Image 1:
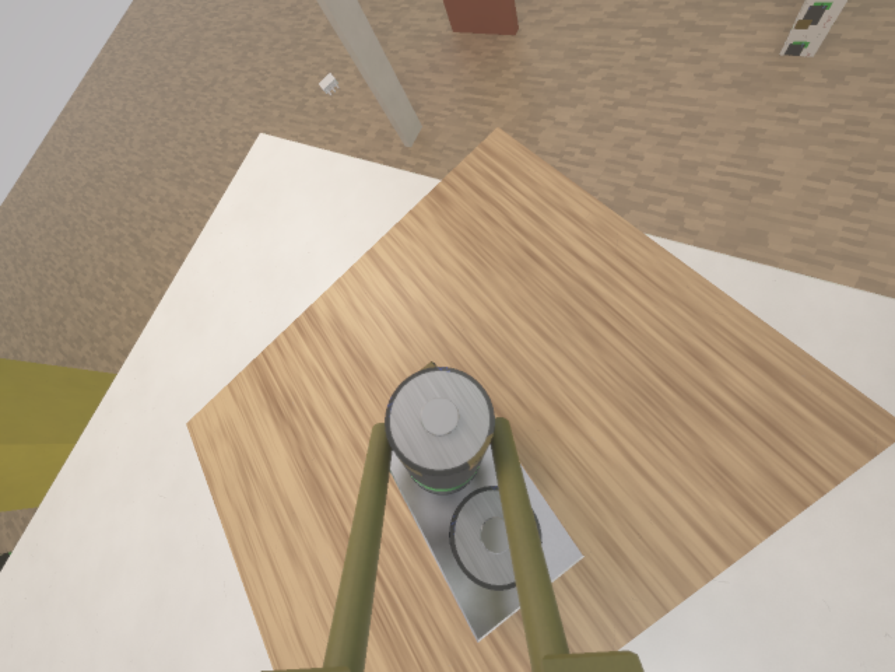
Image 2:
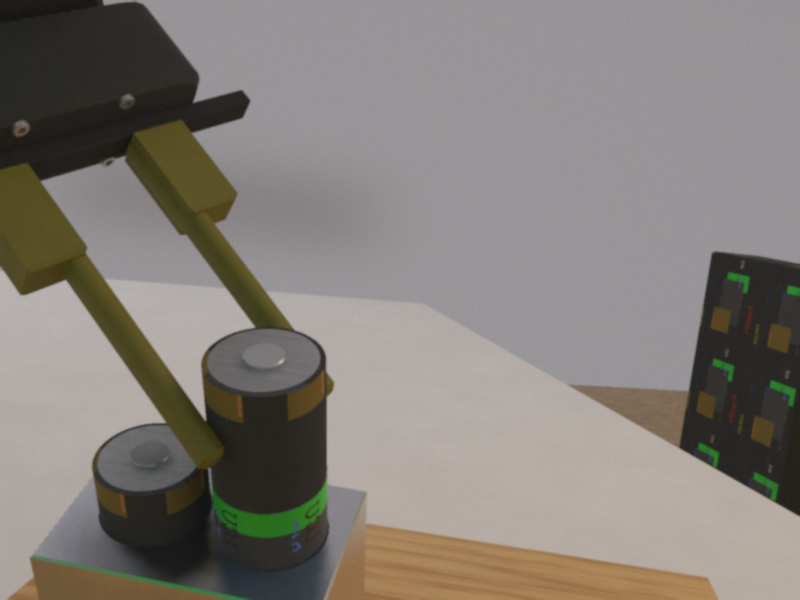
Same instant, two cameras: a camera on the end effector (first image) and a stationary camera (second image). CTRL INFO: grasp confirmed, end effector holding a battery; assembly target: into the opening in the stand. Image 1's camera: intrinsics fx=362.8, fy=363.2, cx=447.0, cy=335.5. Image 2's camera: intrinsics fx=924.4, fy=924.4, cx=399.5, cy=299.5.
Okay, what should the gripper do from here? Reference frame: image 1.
It's lined up and straight, so guide it straight in.

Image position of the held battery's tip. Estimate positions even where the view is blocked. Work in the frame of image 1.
[443, 454]

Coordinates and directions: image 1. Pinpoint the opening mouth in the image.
[443, 453]

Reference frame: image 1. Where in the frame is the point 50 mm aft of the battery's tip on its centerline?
[440, 426]

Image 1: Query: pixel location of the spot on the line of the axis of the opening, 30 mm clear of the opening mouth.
[441, 439]

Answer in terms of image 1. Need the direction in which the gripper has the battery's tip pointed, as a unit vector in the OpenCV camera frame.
[0.00, 0.47, 0.88]

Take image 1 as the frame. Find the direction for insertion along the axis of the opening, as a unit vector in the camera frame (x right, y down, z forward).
[0.01, 0.47, 0.88]

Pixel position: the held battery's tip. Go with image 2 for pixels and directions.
[272, 528]

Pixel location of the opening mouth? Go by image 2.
[272, 529]

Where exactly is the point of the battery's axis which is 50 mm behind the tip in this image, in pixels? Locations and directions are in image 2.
[265, 392]

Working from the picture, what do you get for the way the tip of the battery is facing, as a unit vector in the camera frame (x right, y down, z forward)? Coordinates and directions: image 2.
[-0.03, 0.86, 0.51]

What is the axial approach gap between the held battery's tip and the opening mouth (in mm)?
0 mm

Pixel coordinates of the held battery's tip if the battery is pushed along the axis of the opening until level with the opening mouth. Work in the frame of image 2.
[272, 529]

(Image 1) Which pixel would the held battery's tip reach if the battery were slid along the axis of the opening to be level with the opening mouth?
[443, 454]
